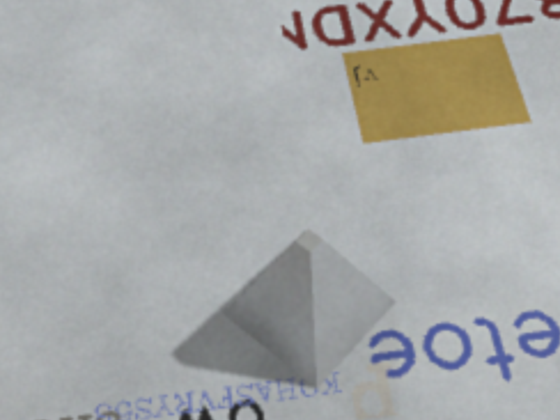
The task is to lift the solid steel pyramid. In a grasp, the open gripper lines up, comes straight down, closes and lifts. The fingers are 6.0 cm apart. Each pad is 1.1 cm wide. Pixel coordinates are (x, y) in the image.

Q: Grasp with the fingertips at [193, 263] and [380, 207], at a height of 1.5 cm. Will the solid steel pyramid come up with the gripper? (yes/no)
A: no
